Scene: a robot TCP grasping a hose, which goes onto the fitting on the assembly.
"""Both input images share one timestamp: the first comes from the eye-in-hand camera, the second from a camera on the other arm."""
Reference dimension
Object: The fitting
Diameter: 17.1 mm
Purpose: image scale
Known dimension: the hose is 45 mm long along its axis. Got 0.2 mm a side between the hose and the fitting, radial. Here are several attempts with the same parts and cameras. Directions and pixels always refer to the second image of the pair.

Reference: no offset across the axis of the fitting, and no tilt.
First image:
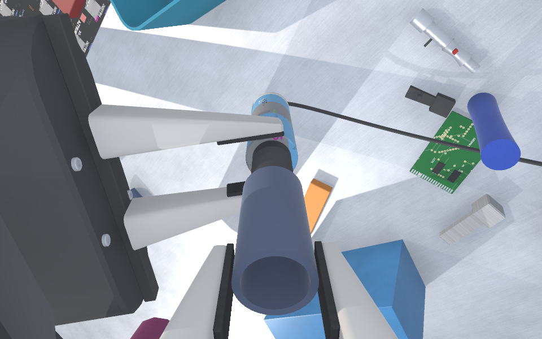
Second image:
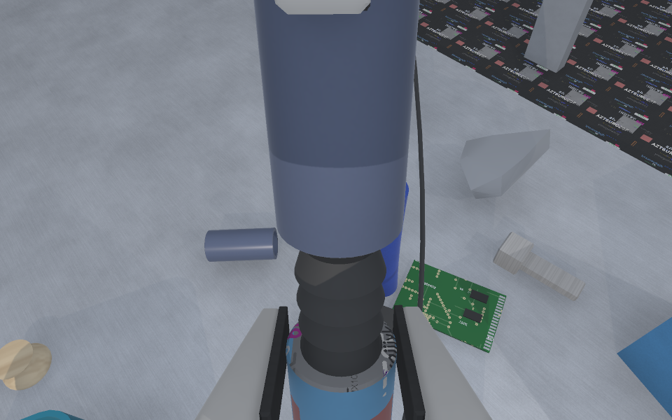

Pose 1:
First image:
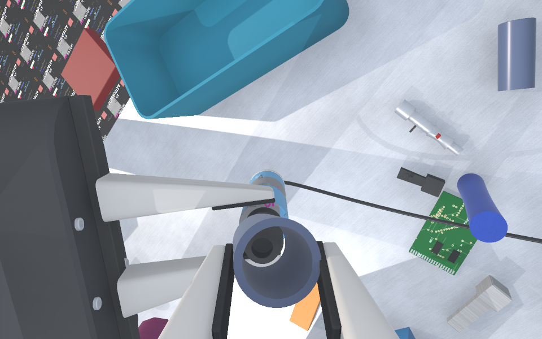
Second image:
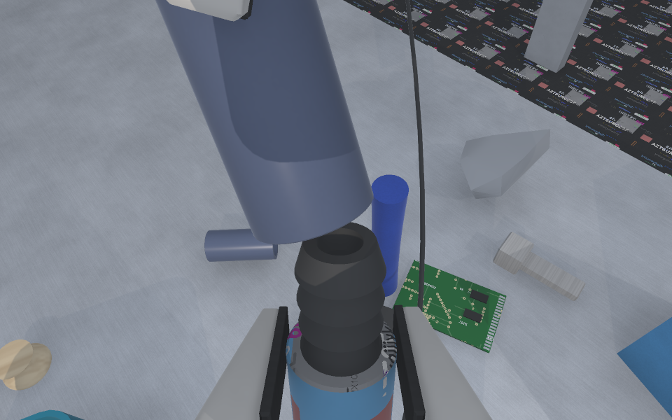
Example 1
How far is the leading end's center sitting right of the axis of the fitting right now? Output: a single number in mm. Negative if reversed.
-4.5
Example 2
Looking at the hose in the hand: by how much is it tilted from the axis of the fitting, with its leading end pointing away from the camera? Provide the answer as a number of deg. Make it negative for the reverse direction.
-10

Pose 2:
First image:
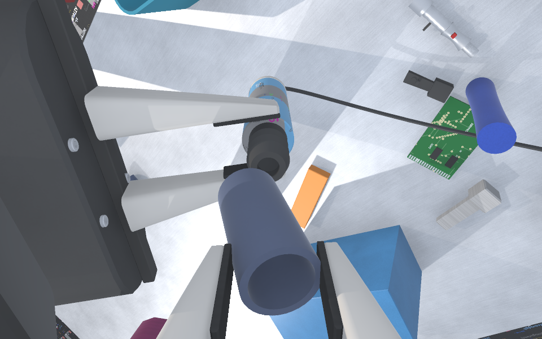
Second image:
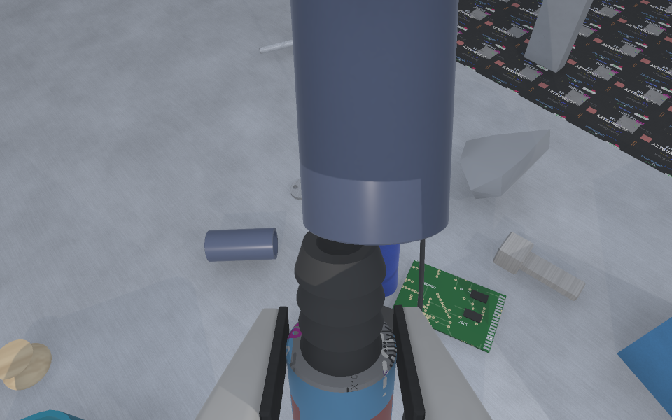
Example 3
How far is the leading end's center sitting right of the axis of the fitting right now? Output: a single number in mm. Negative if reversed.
5.7
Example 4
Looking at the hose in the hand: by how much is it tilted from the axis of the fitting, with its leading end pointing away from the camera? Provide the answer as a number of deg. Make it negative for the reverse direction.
-14
